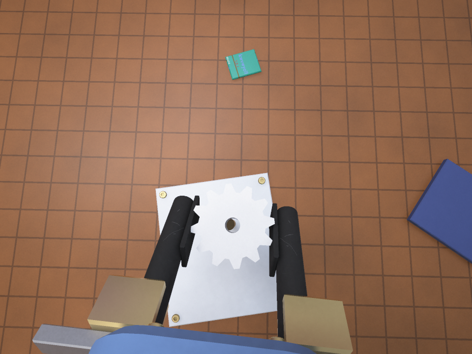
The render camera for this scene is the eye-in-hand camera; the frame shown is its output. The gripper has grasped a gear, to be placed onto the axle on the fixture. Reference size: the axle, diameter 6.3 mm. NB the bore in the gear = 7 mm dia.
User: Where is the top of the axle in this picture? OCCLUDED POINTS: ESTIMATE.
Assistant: (228, 224)
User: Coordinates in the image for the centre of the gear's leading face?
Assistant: (233, 225)
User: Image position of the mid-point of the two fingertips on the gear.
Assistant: (235, 209)
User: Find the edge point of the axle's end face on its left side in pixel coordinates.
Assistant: (222, 224)
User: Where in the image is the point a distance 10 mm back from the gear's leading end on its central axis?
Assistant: (232, 225)
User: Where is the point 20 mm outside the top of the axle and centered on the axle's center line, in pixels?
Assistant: (227, 224)
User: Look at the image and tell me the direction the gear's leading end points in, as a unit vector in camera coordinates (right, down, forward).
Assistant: [0.02, 0.17, 0.99]
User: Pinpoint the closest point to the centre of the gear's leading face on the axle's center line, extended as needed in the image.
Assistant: (228, 224)
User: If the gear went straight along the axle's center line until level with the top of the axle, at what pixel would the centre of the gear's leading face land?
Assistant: (233, 225)
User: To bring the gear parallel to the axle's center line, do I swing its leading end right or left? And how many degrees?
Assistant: left, 1 deg
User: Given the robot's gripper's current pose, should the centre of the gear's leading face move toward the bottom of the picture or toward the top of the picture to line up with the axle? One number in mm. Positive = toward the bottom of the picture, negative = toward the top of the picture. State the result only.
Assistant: -0.5
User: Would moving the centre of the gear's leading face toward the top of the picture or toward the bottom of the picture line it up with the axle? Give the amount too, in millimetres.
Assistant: up, 0.5 mm
